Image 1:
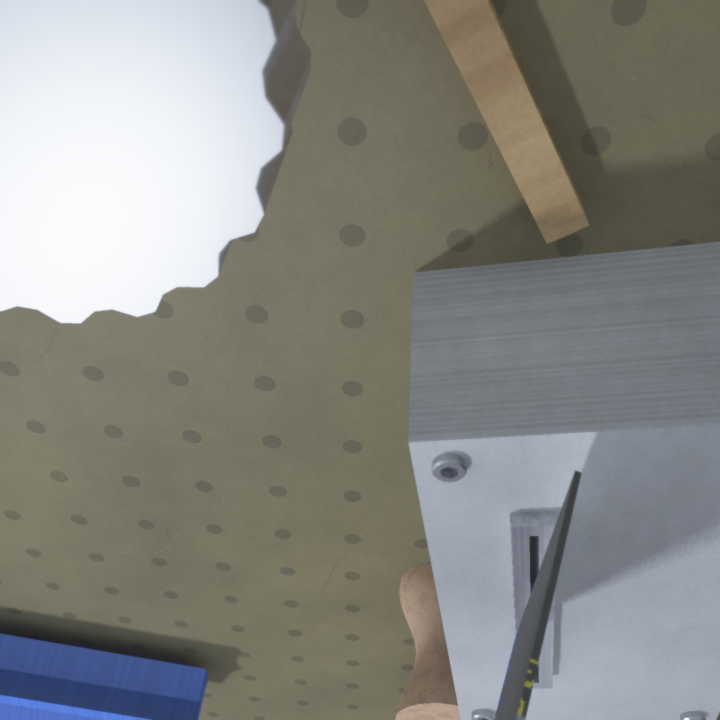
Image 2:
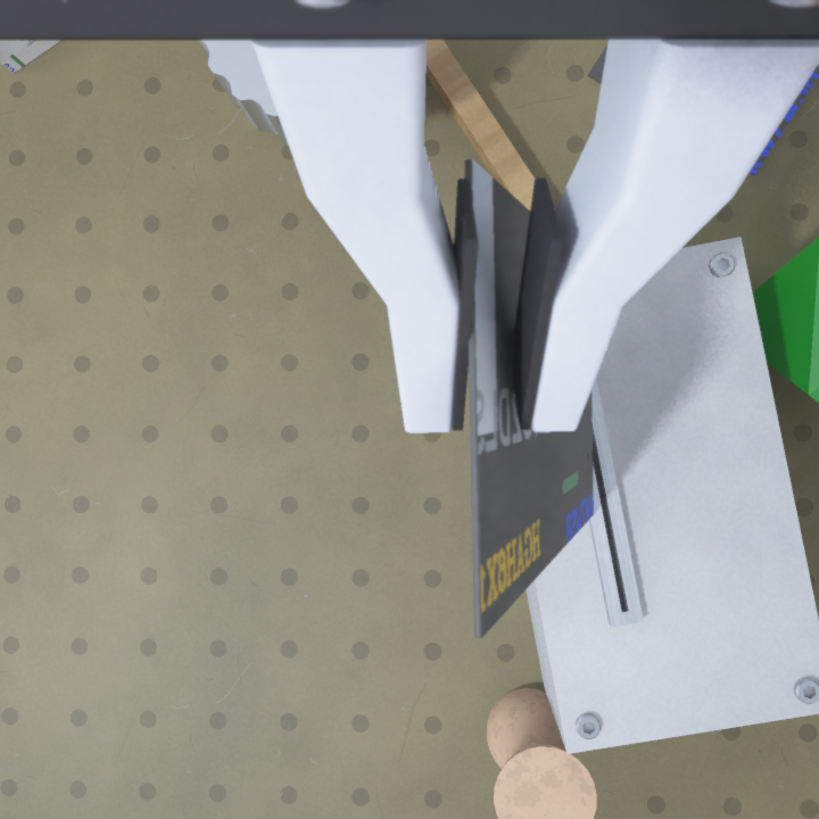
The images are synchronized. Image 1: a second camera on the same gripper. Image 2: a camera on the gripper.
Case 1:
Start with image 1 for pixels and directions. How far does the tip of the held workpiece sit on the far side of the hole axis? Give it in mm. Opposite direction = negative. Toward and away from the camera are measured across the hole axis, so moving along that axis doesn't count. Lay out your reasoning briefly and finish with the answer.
Tip at (543, 566), hole at (534, 619)
Gap along the axis ≈ 1.8 mm
Pushed straight in, it lands at (541, 556)
Its miss has a component of 62.2 px nearer to the camera
Scale that way ≈ 2.96 px/mm
Offset = 62.2 / 2.96 = 21.0 mm
Answer: -21.0
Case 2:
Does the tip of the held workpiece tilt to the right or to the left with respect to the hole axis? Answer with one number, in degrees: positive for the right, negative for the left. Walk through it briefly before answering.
Tip at (543, 566)
20 mm back along its center line: (514, 684)
If it were straight, that would be at (560, 692)
The difference has a component of 45.6 px to the left
At about 7.13 px/mm, that's 45.6 / 7.13 = 6.4 mm
Its back end leans asin(6.4 / 20) = 19° that way, so its tip points to the right
Answer: 19
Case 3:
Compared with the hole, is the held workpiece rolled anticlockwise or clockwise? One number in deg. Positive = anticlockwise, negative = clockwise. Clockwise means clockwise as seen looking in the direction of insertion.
-10
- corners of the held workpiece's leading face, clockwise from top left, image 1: (573, 475), (579, 477), (521, 632), (517, 631)
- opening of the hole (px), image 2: (601, 487)
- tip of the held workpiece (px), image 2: (589, 390)
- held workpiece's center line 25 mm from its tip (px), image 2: (569, 392)
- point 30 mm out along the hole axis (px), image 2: (632, 499)
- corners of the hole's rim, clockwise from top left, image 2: (574, 368), (581, 367), (627, 607), (621, 608)
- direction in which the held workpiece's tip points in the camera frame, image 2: [0.37, -0.04, 0.93]
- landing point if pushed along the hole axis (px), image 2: (588, 390)
